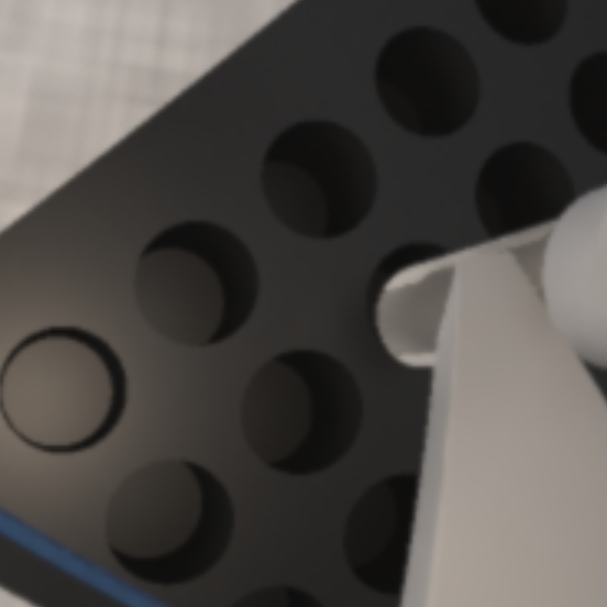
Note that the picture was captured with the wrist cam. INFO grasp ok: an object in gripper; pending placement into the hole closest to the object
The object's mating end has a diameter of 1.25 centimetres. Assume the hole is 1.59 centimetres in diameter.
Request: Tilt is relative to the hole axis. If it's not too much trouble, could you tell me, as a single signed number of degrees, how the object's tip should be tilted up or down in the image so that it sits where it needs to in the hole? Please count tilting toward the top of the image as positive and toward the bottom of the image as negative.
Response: -2°
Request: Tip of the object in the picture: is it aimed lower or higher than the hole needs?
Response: higher
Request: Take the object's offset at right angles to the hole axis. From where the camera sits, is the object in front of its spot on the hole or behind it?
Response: in front
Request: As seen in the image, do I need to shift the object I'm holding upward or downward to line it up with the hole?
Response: upward
